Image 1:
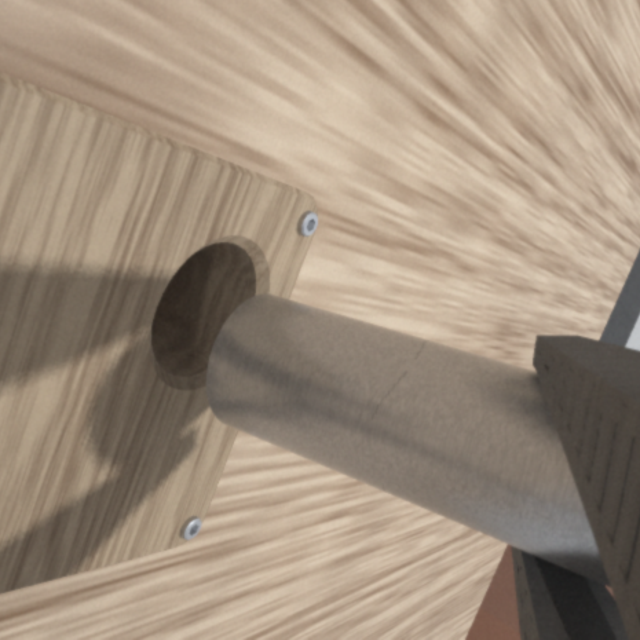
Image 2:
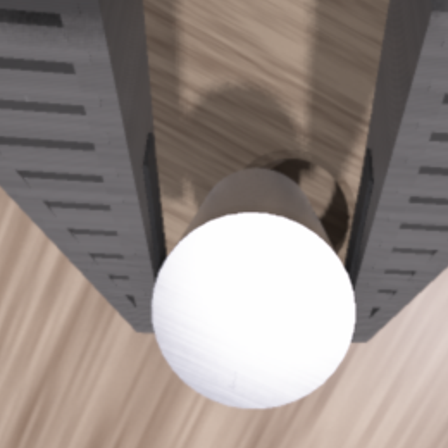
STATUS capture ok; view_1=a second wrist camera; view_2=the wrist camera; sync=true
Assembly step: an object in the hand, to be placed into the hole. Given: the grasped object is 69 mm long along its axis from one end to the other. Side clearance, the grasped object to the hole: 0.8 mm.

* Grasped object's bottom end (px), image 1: (253, 360)
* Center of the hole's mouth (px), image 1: (214, 314)
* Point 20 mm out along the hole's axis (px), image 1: (301, 361)
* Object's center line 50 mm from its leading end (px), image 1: (527, 457)
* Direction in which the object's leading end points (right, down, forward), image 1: [-0.81, -0.24, 0.54]
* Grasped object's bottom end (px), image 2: (257, 228)
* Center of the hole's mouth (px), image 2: (290, 219)
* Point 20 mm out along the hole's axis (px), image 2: (280, 228)
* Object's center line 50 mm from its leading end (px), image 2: (255, 281)
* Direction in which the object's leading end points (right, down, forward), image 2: [-0.08, -0.35, 0.93]
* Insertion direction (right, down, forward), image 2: [0.05, -0.29, 0.95]
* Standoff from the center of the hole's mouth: 8.8 mm
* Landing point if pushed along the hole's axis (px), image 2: (263, 224)
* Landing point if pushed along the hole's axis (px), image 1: (217, 340)
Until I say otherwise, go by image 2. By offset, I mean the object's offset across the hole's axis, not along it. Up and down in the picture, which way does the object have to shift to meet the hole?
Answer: Up
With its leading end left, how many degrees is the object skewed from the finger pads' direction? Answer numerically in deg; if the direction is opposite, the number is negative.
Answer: 0
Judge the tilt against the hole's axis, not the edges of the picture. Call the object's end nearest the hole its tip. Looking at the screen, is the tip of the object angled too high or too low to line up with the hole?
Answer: Too high
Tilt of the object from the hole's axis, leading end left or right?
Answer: Left
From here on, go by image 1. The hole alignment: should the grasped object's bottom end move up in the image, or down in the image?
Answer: Up
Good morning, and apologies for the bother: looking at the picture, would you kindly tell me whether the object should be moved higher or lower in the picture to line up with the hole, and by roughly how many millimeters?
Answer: Higher, by 3.8 mm
